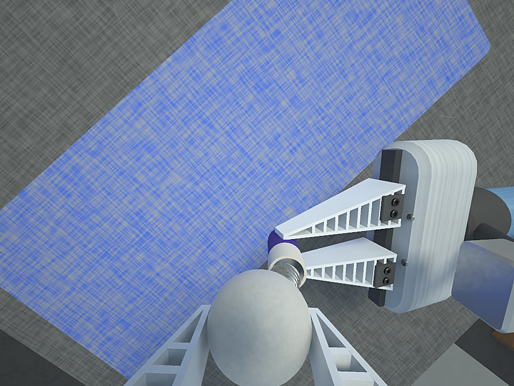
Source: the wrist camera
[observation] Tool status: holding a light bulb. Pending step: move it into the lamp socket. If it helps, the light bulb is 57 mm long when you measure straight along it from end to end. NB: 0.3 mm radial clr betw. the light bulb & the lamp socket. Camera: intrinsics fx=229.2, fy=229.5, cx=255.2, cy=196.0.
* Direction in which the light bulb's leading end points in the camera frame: [0.36, -0.09, 0.93]
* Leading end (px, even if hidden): x=285, y=277
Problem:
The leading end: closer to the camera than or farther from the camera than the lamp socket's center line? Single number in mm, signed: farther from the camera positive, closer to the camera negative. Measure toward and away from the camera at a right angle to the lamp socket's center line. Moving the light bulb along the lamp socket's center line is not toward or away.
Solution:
0
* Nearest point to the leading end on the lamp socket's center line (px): x=288, y=278
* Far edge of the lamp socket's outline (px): x=289, y=288
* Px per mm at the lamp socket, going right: 1.9
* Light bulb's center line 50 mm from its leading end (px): x=246, y=345
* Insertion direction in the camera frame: [0.05, -0.18, 0.98]
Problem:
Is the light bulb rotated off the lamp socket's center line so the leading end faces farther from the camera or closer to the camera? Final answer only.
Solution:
Farther
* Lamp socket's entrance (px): x=287, y=273
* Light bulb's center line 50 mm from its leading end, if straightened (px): x=298, y=366
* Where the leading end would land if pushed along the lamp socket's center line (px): x=284, y=273
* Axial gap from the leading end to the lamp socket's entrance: 5 mm
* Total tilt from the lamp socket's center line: 19°
